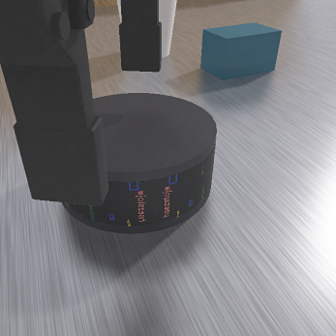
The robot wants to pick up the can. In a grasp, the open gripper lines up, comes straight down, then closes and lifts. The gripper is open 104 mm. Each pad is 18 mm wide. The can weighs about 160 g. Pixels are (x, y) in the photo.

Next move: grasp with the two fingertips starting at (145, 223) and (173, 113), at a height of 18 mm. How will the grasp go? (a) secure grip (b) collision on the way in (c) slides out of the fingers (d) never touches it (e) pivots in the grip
a
